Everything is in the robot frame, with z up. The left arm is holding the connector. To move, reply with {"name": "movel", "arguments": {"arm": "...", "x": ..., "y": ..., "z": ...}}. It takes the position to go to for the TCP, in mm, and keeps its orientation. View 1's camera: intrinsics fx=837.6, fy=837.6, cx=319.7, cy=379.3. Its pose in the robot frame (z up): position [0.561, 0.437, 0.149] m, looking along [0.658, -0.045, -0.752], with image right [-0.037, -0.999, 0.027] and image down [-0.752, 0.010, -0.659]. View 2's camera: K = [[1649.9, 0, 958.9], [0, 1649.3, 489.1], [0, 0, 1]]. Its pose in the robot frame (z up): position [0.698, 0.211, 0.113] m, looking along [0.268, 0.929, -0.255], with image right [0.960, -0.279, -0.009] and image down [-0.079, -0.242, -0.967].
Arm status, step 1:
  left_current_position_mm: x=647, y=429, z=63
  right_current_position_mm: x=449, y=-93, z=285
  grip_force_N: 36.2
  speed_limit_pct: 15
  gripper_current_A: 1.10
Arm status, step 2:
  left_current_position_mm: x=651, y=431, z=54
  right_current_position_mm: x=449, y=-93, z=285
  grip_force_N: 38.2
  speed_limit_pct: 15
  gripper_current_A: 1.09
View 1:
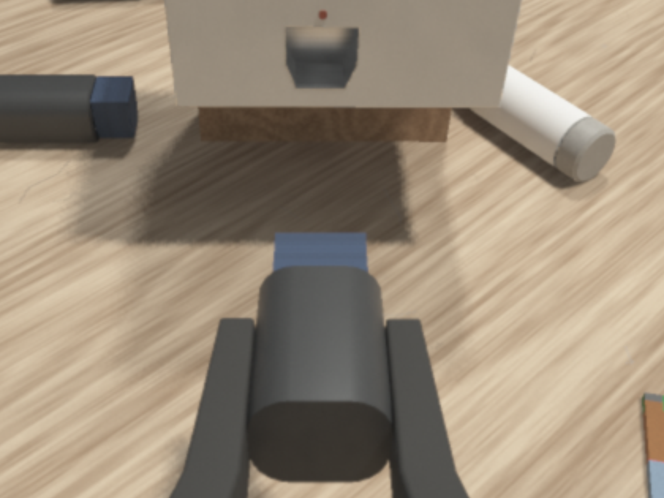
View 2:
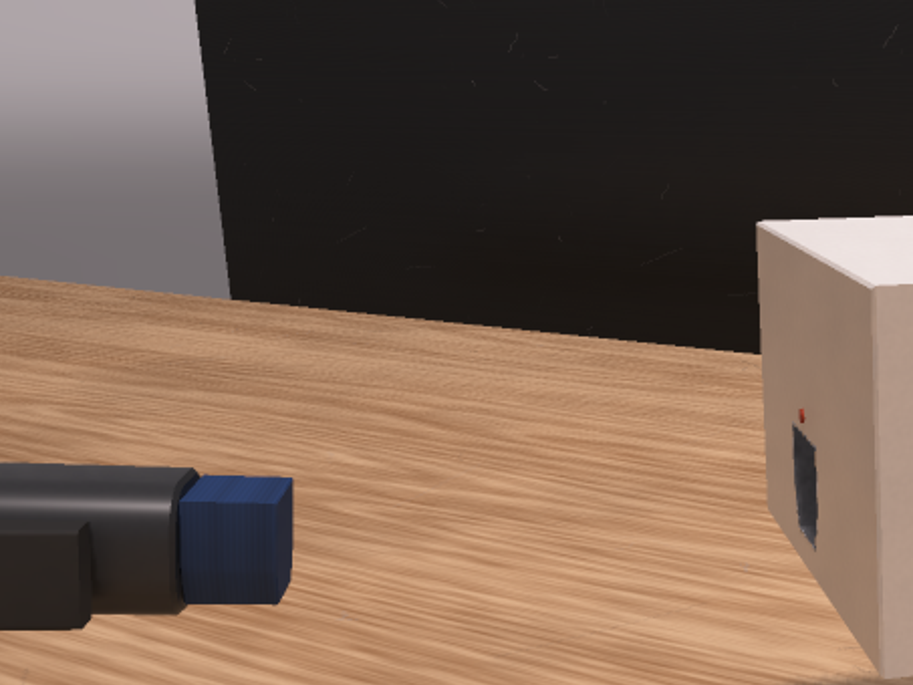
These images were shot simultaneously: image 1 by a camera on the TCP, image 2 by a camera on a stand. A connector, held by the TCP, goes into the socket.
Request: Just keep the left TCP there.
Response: {"name": "movel", "arguments": {"arm": "left", "x": 651, "y": 431, "z": 54}}
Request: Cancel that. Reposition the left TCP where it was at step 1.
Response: {"name": "movel", "arguments": {"arm": "left", "x": 647, "y": 429, "z": 63}}
